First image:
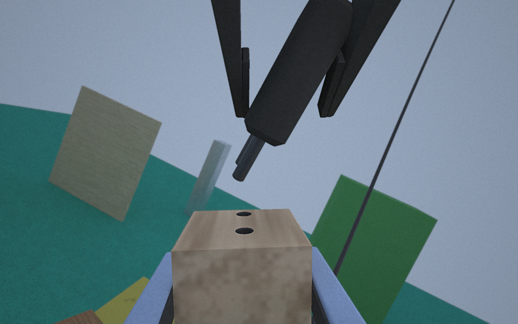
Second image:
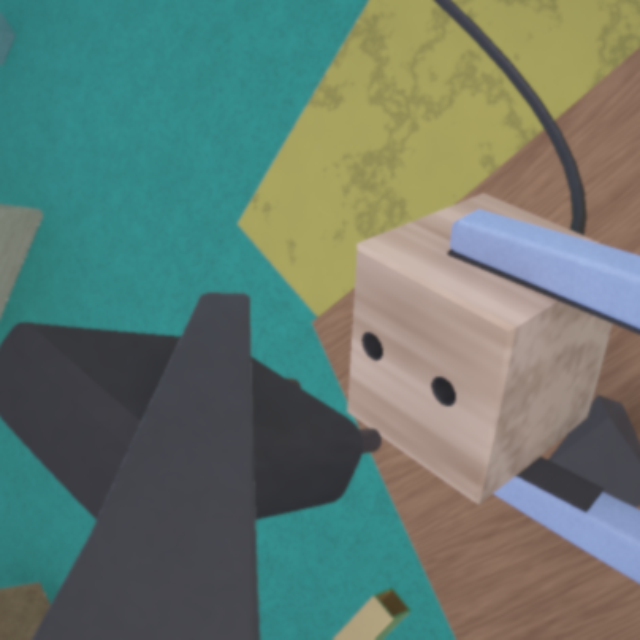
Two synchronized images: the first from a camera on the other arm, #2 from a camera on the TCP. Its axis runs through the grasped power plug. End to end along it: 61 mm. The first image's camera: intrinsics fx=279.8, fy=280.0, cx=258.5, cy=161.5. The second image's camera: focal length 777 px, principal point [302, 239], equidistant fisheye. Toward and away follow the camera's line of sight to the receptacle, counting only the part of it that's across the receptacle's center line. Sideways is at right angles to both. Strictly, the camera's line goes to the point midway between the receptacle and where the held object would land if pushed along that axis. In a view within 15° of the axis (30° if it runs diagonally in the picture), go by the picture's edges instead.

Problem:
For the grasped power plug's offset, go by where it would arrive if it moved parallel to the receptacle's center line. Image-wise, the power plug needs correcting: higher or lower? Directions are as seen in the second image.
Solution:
Higher
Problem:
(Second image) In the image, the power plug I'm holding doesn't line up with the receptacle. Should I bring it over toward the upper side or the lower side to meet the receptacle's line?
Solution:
upper
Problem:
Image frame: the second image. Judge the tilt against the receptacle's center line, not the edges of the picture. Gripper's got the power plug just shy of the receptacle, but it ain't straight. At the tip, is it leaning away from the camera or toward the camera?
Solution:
Away
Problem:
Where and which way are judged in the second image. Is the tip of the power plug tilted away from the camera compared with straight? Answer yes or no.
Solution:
yes
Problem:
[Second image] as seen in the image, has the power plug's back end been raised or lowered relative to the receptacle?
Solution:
it's been raised.
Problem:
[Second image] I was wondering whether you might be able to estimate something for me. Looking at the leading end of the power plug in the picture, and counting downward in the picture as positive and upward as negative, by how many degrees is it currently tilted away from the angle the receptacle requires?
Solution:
+13.5°
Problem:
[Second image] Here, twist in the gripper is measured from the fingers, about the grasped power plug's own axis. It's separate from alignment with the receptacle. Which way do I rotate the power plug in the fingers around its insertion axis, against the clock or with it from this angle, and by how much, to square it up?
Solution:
Against the clock, 1.9°
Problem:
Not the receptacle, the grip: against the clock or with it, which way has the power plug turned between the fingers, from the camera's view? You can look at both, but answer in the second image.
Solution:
with
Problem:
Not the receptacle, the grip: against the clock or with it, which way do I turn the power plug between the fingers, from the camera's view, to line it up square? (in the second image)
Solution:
against
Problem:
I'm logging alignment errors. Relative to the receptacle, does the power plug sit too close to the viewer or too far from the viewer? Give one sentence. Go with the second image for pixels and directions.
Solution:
It sits too far from the viewer.
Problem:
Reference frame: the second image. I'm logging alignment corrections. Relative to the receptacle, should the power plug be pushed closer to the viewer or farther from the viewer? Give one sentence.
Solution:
It should be pushed closer to the viewer.
